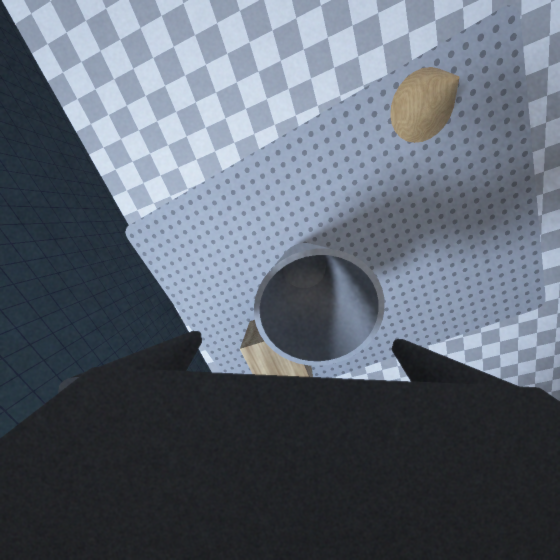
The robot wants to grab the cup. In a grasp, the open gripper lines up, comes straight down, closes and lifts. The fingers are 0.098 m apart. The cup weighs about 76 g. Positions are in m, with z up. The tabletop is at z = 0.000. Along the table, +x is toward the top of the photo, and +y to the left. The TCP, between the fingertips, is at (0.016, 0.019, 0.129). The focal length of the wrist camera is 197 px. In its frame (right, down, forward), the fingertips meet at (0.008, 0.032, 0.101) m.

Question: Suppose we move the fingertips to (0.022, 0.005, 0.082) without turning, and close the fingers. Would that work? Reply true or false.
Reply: true

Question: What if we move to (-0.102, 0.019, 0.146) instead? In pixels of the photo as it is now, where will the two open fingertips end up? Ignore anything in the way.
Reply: (213, 514) and (371, 525)

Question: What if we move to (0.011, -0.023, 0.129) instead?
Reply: (282, 347) and (475, 355)

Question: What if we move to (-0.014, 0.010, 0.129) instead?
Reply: (224, 382) and (399, 390)

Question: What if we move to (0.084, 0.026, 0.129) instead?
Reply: (166, 195) and (407, 199)

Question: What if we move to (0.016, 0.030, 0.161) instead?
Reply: (138, 387) and (407, 400)

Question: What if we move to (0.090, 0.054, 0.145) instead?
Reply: (53, 173) and (347, 178)

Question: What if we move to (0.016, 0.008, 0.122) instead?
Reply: (227, 329) and (406, 336)
